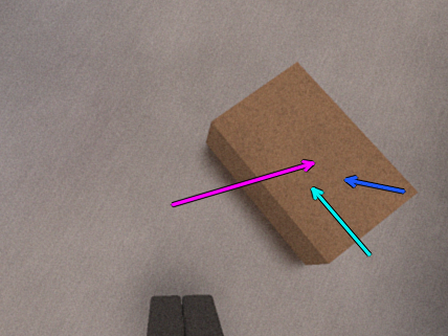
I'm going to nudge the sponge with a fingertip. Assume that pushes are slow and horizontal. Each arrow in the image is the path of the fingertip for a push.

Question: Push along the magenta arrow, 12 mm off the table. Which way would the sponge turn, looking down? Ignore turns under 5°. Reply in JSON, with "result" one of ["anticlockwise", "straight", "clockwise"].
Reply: {"result": "straight"}
